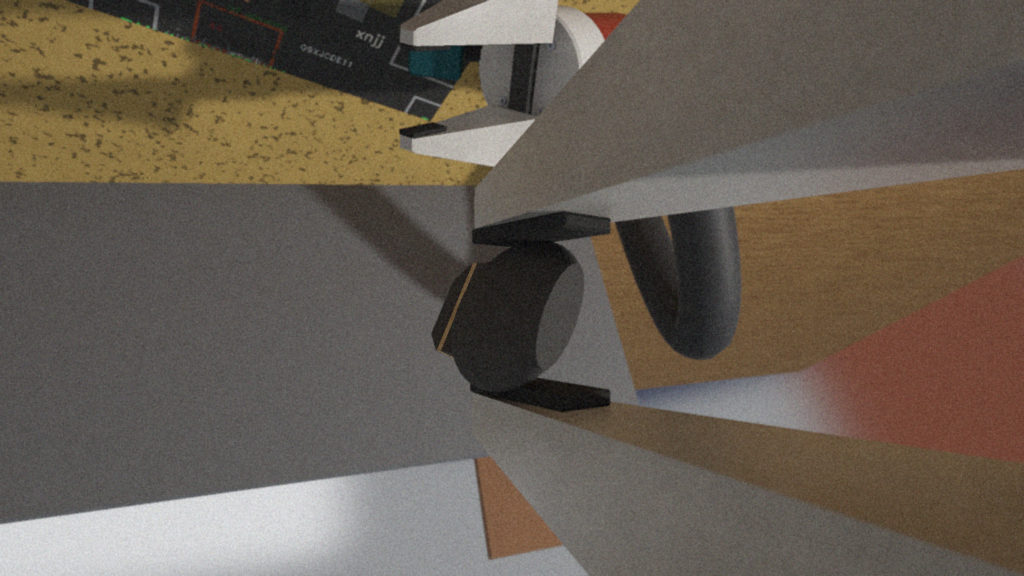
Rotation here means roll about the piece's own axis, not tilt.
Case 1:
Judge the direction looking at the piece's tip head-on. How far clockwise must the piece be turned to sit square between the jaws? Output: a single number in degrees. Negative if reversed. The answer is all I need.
24
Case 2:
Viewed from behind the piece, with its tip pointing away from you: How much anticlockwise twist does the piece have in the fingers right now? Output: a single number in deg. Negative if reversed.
-24
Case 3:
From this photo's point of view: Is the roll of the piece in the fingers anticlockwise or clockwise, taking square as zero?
clockwise
